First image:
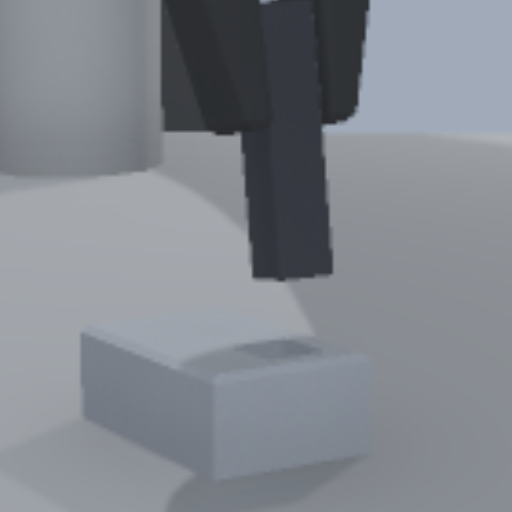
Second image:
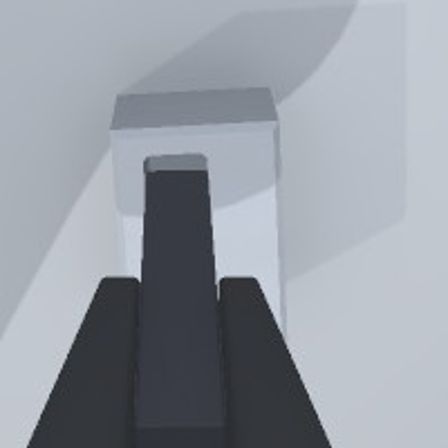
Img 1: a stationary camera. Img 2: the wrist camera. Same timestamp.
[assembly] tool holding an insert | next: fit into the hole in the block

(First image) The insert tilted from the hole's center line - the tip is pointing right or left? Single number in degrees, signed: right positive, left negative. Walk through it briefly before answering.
Tip at x=292, y=276
50 mm back along its center line: x=272, y=19
If it were straight, that would be at x=293, y=18
The difference has a component of 20.9 px left
At about 5.3 px/mm, that's 20.9 / 5.3 = 3.9 mm
Its back end leans asin(3.9 / 50) = 4° that way, so its tip points right
So: 4
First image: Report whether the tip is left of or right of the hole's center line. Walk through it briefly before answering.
Tip at x=292, y=276, hole at x=277, y=349
Gap along the axis ≈ 15.8 mm
Pushed straight in, it lands at x=292, y=355
Its miss has a component of 15.3 px right
Scale that way ≈ 5.12 px/mm
Offset = 15.3 / 5.12 = 3.0 mm
So: Right
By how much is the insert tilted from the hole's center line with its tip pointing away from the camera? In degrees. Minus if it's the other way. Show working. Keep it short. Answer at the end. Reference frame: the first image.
If it were straight, the insert would be seen about 79° from end-on
It's seen about 85° from end-on
Its back end leans 85 - 79 = 6° away from the camera, so its tip points towards the camera
So: -6
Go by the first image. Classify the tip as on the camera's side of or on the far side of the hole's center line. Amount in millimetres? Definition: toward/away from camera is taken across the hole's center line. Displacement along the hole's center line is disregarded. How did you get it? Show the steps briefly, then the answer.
The first image: tip at x=292, y=276, hole at x=277, y=349
The second image: tip at x=177, y=195, hole at x=176, y=184
Let g be the gap along the axis, d the offset away from the first image's camera, and s the offset to the right in the first image
s ≈ 3.0 mm
In the first image it looks 14.1 mm out along the axis: 0.97 g + 0.23 d = 14.1
In the second image it looks 2.2 mm out along the axis: 0.48 g + 0.76 d - 0.44 s = 2.2
Solving: g = 15.8 mm, d = -5.4 mm
So: Camera's side, 5.4 mm
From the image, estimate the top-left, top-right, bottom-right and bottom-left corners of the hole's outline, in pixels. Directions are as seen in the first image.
x=229, y=346, x=286, y=338, x=326, y=351, x=267, y=360
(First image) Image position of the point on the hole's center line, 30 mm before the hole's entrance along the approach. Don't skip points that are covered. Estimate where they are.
x=277, y=200
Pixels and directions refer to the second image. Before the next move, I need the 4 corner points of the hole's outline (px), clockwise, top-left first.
x=142, y=156, x=206, y=152, x=210, y=211, x=146, y=214
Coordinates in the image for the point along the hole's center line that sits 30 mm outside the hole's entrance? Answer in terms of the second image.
x=176, y=269
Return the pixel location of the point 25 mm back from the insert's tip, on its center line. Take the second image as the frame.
x=178, y=294
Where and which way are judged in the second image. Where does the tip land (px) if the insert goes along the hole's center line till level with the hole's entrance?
x=177, y=157
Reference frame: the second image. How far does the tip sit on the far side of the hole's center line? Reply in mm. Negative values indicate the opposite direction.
-6.1
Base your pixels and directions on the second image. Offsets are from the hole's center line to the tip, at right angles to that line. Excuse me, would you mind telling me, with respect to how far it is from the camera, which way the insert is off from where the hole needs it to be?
Too near the camera
